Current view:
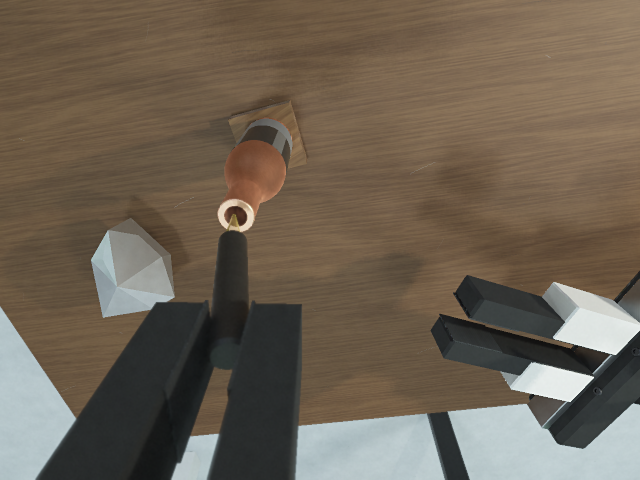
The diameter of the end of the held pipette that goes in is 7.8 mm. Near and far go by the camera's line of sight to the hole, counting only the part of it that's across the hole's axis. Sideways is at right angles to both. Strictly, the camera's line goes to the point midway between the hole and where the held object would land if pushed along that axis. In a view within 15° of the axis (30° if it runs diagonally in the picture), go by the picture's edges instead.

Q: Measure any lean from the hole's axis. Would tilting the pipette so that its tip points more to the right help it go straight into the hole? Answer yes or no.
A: yes
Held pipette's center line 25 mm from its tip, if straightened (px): (221, 242)
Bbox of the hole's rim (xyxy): [224, 205, 247, 226]
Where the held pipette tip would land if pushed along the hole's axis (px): (235, 211)

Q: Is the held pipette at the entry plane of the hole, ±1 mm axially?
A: No
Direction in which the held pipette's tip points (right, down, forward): [-0.17, -0.46, 0.87]
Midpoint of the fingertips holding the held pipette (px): (233, 332)

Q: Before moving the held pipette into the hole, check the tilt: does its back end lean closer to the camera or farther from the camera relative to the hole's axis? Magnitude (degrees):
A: 5° closer

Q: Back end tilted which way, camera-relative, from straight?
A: Toward the camera.
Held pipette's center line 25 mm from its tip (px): (232, 241)

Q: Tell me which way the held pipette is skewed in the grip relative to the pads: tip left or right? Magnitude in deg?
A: 10° left

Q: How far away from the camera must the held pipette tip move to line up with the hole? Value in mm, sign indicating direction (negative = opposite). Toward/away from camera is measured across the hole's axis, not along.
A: 2.2
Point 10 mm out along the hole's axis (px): (231, 226)
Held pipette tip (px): (234, 215)
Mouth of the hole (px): (235, 216)
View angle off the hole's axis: 28°
